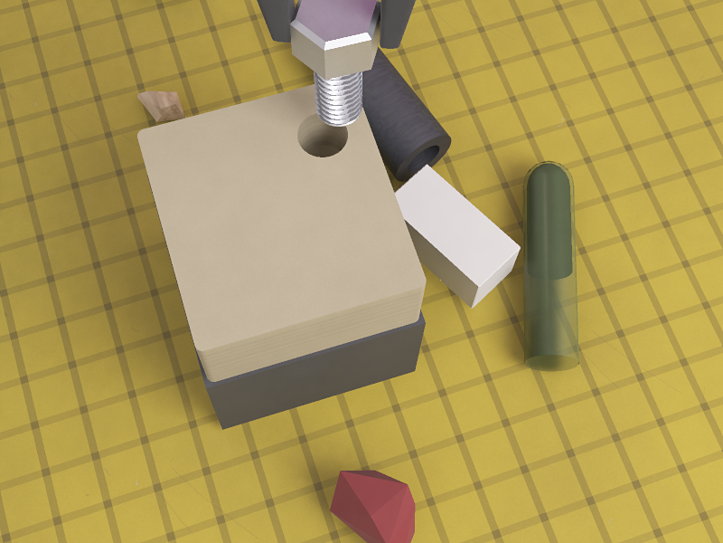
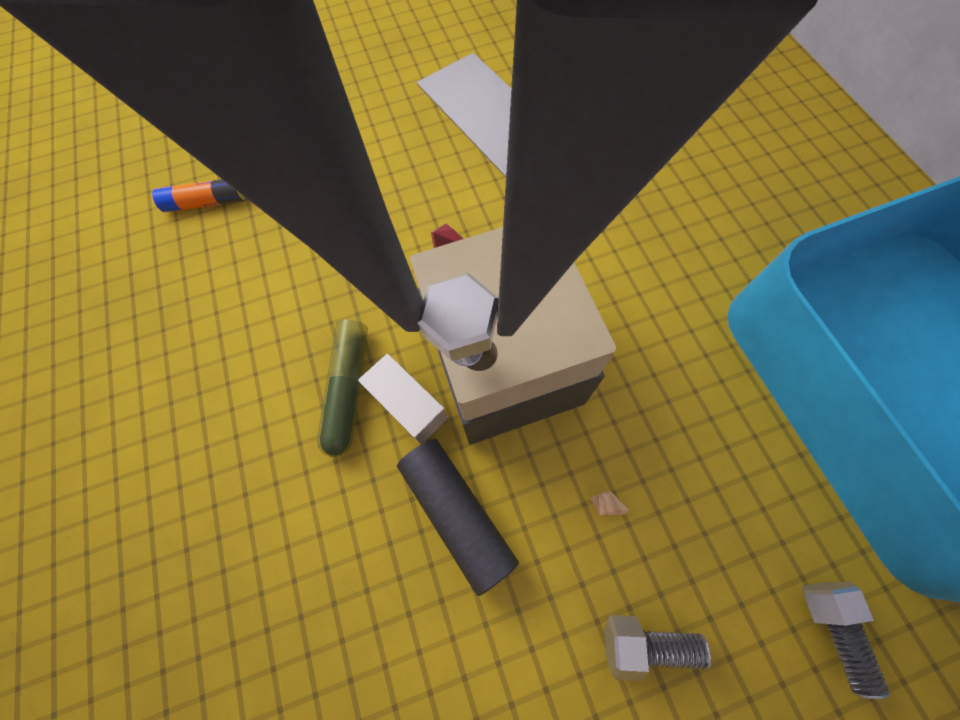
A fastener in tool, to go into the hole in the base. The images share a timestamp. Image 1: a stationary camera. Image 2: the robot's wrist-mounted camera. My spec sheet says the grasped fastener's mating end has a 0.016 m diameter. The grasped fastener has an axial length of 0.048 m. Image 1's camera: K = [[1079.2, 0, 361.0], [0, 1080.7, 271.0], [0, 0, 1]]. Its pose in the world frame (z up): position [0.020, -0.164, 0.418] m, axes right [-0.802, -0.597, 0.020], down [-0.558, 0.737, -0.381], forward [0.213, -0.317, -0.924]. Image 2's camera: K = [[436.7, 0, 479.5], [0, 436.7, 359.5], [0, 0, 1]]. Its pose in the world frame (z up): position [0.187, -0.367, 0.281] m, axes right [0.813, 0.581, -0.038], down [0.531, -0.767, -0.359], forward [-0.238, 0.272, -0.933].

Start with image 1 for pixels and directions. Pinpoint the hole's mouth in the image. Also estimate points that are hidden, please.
x=322, y=134

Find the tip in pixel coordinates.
x=339, y=108

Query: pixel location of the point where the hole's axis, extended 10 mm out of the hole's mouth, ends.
x=322, y=120

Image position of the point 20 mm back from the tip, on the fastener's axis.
x=338, y=70

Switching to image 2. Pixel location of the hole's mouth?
x=479, y=353

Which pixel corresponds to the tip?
x=465, y=349

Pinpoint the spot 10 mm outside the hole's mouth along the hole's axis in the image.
x=478, y=345

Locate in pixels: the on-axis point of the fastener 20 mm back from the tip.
x=462, y=335

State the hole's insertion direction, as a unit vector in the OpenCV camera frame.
[0.04, 0.36, 0.93]

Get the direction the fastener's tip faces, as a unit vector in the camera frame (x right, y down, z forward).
[0.02, 0.26, 0.97]

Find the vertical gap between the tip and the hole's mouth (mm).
12

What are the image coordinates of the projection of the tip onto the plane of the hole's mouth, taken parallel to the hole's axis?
x=467, y=359

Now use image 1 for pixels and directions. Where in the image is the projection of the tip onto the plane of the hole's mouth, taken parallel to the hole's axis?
x=339, y=127

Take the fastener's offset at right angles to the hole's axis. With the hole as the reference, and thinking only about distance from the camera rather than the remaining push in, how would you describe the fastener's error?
Further from the camera than the target

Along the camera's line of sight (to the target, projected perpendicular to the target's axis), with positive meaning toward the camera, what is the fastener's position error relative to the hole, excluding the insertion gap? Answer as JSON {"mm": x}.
{"mm": -3}

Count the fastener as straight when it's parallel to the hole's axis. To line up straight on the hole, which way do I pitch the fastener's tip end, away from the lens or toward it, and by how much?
Away from the lens, 6°

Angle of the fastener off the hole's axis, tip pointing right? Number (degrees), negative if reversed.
1

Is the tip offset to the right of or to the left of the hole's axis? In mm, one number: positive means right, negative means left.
6

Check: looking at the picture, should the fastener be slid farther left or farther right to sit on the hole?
Farther left

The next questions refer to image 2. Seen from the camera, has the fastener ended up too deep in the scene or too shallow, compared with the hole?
Too shallow

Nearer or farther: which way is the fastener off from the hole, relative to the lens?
Nearer
